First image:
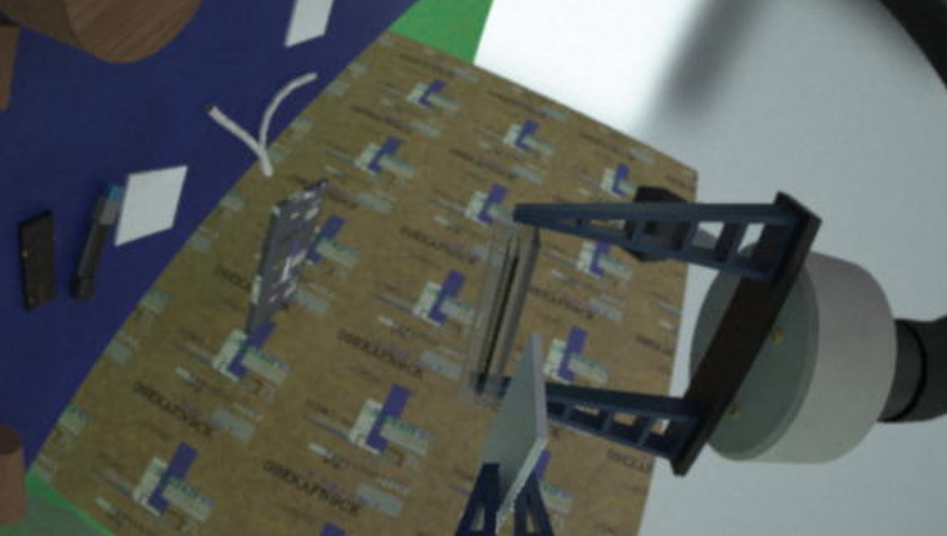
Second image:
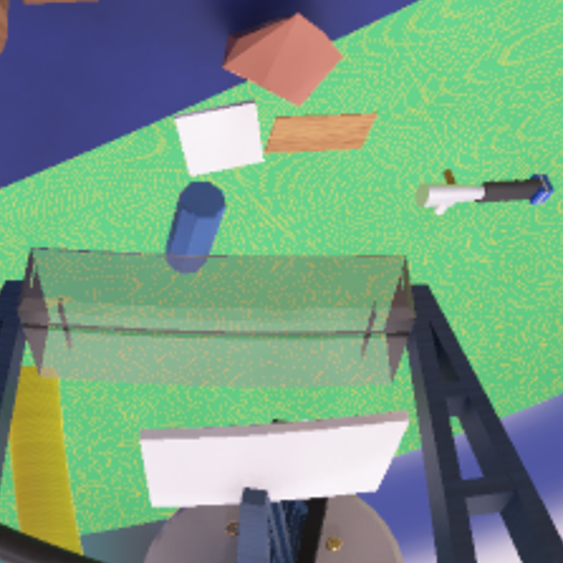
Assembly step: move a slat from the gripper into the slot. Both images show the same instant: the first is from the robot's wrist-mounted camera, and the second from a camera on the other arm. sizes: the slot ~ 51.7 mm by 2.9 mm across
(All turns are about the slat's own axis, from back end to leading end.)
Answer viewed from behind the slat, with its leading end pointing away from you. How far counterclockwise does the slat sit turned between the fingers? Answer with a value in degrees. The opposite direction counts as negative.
-17
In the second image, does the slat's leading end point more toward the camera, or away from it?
toward
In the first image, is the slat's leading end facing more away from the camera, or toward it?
away
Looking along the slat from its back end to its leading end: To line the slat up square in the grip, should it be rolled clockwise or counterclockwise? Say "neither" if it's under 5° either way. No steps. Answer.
counterclockwise
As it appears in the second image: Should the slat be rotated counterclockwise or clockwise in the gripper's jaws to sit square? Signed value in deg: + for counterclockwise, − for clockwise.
-17
